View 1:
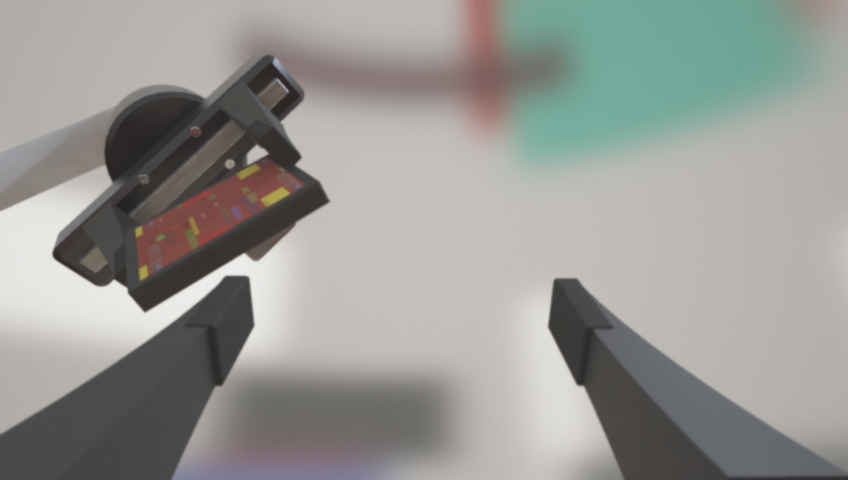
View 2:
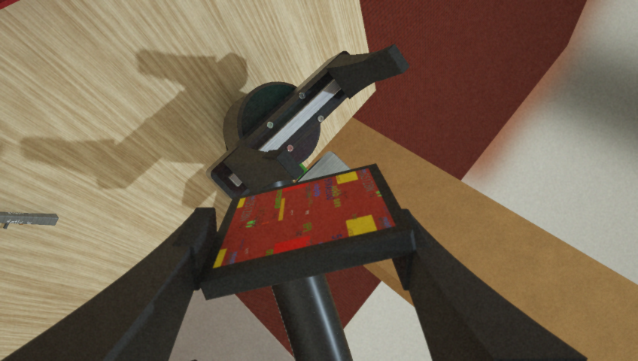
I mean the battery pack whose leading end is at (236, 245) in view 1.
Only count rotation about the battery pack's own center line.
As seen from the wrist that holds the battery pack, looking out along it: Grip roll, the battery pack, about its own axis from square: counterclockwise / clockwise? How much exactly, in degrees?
Counterclockwise, 15 degrees
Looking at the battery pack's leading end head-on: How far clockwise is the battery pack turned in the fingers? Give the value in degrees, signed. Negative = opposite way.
15
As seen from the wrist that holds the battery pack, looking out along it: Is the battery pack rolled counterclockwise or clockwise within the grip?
Counterclockwise
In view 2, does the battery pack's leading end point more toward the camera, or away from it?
Away
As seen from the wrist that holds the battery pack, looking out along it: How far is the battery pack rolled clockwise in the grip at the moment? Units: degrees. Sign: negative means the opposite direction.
-15
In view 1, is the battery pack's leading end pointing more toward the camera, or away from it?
Toward
